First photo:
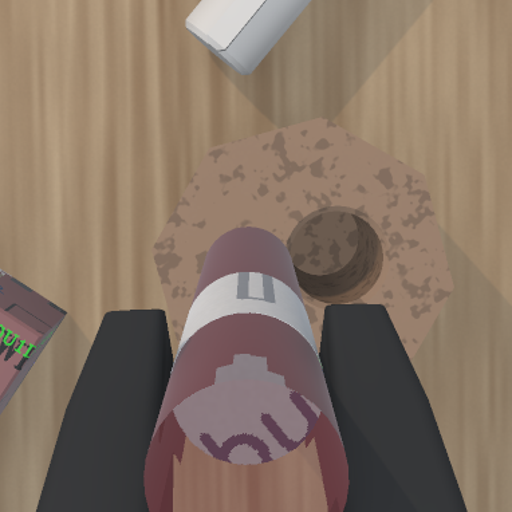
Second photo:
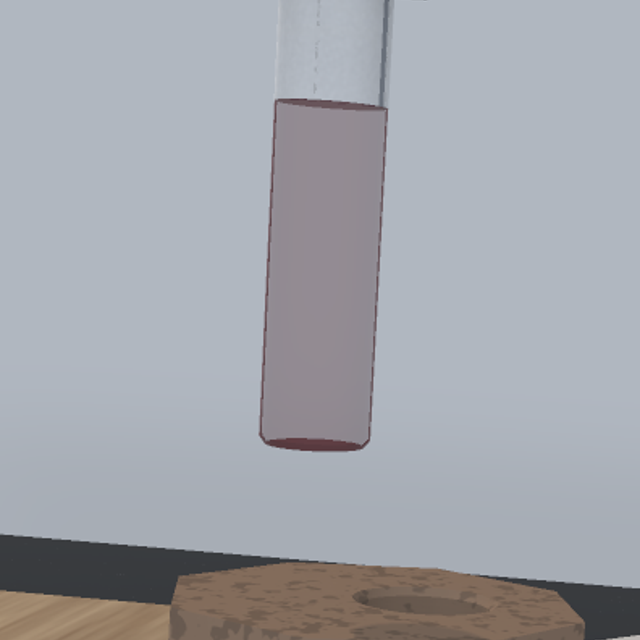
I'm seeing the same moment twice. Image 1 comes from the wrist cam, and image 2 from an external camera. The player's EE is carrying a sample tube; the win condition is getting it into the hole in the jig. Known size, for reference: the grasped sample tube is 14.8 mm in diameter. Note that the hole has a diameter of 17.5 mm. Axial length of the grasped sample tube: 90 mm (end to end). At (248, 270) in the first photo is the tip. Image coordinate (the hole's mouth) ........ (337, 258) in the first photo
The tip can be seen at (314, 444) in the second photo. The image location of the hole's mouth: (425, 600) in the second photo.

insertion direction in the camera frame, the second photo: [-0.07, 0.99, 0.07]
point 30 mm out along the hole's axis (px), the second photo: (441, 377)
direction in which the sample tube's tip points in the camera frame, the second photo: [-0.07, 0.99, 0.11]
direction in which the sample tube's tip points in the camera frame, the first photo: [0.00, -0.08, 1.00]
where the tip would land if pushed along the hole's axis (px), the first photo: (248, 256)
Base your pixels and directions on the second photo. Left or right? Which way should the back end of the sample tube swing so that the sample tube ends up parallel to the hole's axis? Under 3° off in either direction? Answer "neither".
neither
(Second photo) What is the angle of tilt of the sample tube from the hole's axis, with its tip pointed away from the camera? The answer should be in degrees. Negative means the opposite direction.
+1.9
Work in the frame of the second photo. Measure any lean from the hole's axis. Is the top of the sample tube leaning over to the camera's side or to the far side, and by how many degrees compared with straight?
To the camera's side, 1.9 degrees.
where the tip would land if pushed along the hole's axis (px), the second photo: (305, 589)
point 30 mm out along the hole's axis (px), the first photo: (355, 281)
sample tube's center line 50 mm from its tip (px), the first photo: (247, 343)
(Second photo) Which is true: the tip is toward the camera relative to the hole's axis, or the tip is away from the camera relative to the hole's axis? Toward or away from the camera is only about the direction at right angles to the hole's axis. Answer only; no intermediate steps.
away
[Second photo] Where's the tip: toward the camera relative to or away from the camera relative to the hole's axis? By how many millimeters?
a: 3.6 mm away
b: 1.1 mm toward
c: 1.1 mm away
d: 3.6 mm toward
a
